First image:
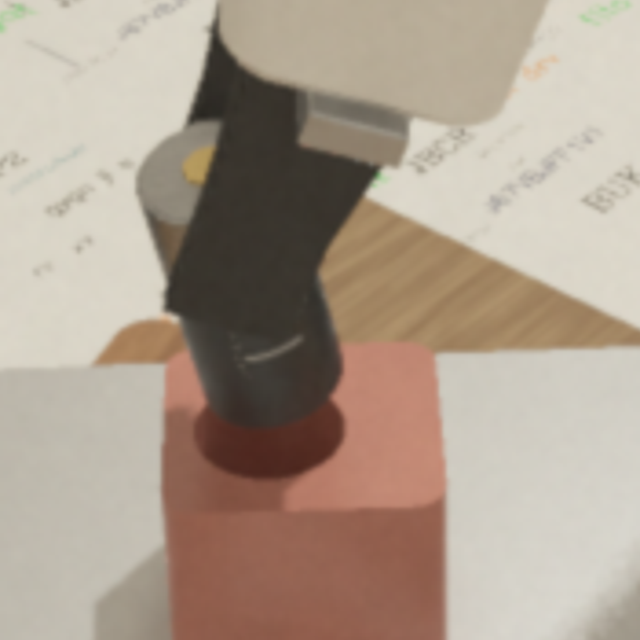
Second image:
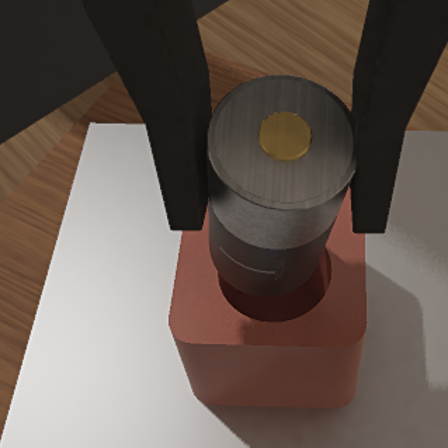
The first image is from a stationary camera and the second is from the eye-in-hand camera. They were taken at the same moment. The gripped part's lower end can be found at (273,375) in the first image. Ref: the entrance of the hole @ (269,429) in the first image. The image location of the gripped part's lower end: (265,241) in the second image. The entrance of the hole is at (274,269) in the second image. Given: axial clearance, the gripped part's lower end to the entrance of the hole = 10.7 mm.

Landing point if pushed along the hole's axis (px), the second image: (267,264)
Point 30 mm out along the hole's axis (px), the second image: (269,198)
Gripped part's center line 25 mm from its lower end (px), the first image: (242,275)

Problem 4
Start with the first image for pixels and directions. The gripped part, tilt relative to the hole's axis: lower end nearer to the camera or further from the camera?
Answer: Further

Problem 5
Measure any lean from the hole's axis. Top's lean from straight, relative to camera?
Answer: 7° toward the camera.

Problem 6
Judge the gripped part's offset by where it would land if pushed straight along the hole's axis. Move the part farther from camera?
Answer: No

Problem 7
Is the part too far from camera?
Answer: Yes
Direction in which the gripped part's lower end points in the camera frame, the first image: [0.22, 0.75, 0.62]

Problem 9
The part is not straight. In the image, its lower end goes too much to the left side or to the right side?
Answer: right
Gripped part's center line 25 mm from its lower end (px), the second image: (273,198)
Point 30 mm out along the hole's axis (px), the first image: (262,294)
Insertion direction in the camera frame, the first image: [0.05, 0.84, 0.54]
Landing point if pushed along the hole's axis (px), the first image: (275,422)

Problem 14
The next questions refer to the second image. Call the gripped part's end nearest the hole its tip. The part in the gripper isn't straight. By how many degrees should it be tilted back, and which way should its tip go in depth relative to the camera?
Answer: 11°, tip toward the camera

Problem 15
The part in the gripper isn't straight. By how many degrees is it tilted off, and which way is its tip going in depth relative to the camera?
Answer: 11°, tip away from the camera

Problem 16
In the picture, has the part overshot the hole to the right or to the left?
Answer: It has overshot to the left.

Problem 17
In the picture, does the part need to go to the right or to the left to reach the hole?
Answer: It needs to go to the right.
